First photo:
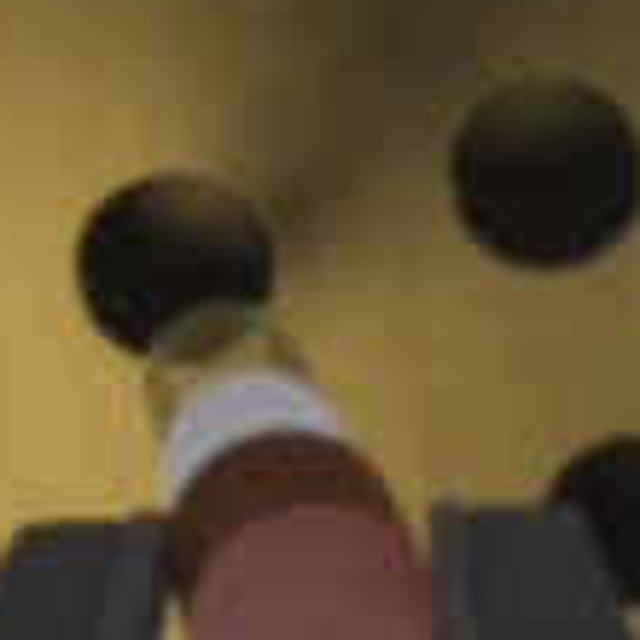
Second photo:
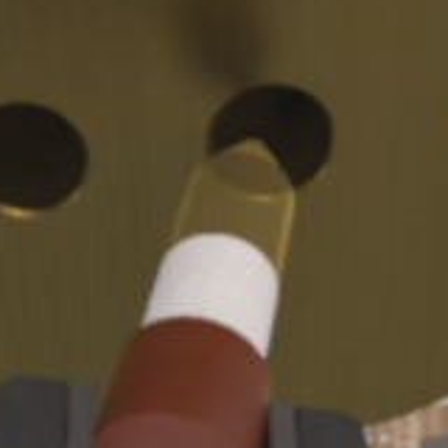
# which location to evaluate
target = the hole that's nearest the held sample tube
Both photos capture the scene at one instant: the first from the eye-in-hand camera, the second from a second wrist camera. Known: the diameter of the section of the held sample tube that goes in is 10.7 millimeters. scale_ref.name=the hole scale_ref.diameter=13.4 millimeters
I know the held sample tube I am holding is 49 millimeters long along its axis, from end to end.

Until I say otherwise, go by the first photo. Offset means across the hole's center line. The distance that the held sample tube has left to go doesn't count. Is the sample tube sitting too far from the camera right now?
Yes
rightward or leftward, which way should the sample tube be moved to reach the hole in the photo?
leftward
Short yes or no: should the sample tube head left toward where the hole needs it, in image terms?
Yes
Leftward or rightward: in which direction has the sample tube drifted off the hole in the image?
Rightward
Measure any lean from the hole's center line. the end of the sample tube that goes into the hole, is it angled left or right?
left
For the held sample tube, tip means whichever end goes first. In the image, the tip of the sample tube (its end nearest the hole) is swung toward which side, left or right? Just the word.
left
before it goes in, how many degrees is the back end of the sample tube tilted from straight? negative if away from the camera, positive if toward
+4°
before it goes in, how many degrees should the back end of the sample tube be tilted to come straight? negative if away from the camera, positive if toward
-4°
